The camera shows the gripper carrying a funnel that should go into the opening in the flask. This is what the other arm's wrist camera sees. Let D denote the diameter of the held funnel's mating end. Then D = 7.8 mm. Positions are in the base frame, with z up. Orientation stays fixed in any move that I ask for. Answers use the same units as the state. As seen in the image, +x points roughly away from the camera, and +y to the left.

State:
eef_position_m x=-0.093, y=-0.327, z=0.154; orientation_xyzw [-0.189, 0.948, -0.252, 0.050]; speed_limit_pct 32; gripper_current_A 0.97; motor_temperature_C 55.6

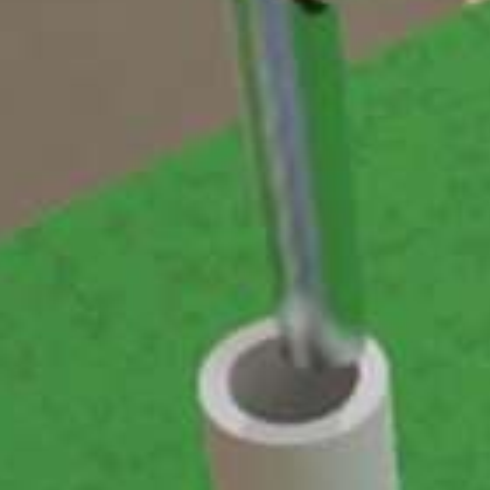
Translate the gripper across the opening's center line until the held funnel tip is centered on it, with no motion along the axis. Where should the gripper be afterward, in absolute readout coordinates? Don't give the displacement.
x=-0.096, y=-0.325, z=0.154

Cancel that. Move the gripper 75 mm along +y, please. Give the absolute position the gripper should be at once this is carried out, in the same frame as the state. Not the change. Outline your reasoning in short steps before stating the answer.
Now at x=-0.093, y=-0.327, z=0.154
Move by x=0.000, y=0.075, z=0.000
x: -0.093 + 0.000 = -0.093
y: -0.327 + 0.075 = -0.252
z: 0.154 + 0.000 = 0.154
Answer: x=-0.093, y=-0.252, z=0.154
